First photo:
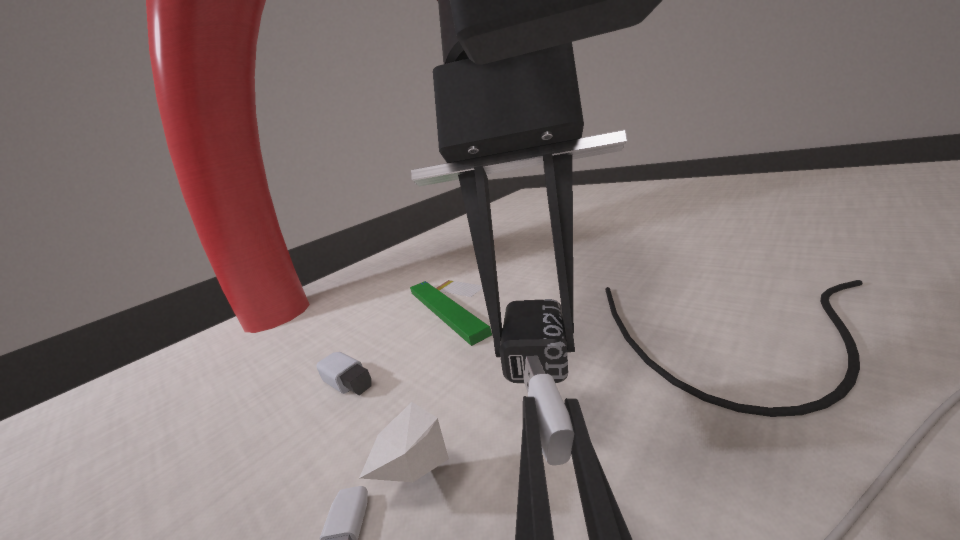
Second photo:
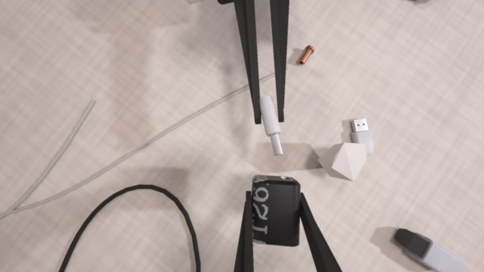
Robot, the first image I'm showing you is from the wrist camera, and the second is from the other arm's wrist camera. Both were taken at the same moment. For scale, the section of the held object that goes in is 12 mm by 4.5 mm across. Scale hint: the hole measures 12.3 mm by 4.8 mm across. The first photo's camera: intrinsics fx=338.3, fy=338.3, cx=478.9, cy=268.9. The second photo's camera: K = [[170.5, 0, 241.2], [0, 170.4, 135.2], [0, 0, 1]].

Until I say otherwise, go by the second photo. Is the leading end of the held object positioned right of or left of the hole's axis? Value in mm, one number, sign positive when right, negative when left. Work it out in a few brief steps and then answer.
Tip at [278, 154], hole at [286, 178]
Gap along the axis ≈ 14.8 mm
Pushed straight in, it lands at [277, 180]
Its miss has a component of 8.2 px left
Scale that way ≈ 1.71 px/mm
Offset = 8.2 / 1.71 = 4.8 mm
Answer: -4.8
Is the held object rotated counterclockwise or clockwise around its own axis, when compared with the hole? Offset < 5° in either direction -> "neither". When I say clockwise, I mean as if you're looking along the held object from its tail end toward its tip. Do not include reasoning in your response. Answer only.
Clockwise
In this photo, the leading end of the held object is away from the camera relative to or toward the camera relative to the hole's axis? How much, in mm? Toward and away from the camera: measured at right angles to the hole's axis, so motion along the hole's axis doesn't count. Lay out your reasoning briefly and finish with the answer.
The second photo: tip at [278, 154], hole at [286, 178]
The first photo: tip at [530, 368], hole at [516, 367]
Let g be the gap along the axis, d the offset away from the second photo's camera, and s the offset to the right in the second photo
s ≈ -4.8 mm
In the second photo it looks 12.9 mm out along the axis: 0.99 g + 0.14 d = 12.9
In the first photo it looks -0.2 mm out along the axis: 0.66 g + 0.75 d - 0.01 s = -0.2
Solving: g = 14.9 mm, d = -13.5 mm
Answer: Toward, 13.5 mm
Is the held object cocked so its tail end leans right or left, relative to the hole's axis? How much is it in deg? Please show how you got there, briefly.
Tip at [278, 154]
30 mm back along its center line: [266, 105]
If it were straight, that would be at [280, 103]
The difference has a component of 13.5 px left
At about 1.71 px/mm, that's 13.5 / 1.71 = 7.9 mm
Its tail end leans asin(7.9 / 30) = 15° that way, so its tip points right
Answer: Left, 15°
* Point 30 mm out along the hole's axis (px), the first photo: [512, 425]
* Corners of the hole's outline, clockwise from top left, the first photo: [509, 356], [521, 355], [523, 378], [512, 378]
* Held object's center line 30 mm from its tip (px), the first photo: [556, 437]
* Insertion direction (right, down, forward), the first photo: [0.15, -0.43, 0.89]
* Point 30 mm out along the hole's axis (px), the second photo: [287, 131]
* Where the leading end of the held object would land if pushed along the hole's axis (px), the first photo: [531, 343]
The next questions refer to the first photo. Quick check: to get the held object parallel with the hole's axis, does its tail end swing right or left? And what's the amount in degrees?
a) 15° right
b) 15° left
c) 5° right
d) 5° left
b
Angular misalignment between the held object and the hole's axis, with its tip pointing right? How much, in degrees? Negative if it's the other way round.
-15
